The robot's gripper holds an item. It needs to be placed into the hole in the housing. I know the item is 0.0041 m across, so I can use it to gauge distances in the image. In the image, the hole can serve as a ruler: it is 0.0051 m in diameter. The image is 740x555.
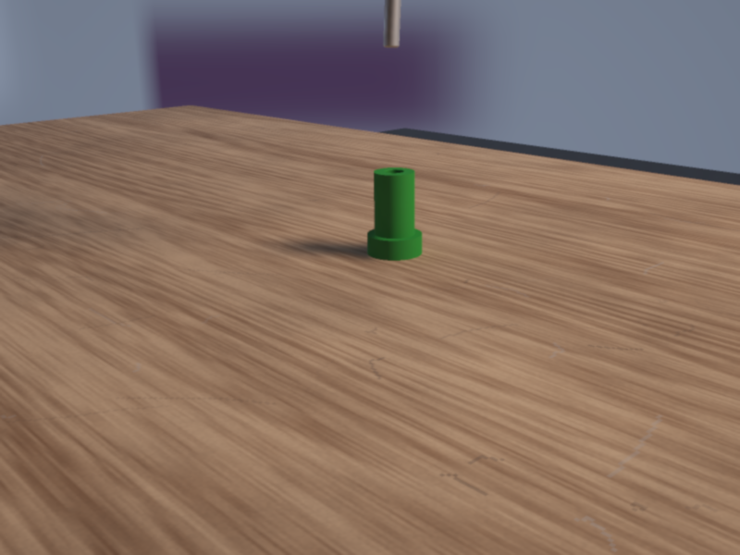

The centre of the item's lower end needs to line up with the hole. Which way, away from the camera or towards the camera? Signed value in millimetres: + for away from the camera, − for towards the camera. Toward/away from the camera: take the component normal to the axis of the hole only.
0

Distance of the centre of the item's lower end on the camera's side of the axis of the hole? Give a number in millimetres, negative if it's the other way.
0

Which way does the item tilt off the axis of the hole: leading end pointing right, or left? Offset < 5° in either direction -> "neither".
neither

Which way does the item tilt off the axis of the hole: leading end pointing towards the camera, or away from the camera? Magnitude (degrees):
2° towards

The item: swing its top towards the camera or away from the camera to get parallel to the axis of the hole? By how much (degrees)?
2° towards

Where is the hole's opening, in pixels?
x=394, y=171

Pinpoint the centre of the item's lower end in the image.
x=391, y=47

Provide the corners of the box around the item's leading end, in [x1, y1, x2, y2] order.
[384, 47, 397, 47]

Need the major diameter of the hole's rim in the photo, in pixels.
19

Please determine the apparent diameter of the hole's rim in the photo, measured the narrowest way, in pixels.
4

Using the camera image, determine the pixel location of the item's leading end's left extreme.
x=384, y=47

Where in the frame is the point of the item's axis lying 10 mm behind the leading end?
x=392, y=6

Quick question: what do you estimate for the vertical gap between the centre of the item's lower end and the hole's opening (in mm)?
32

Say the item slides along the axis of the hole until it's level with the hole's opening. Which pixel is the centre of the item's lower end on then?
x=392, y=171

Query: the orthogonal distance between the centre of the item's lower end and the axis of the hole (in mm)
1

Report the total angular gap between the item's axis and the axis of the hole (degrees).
4
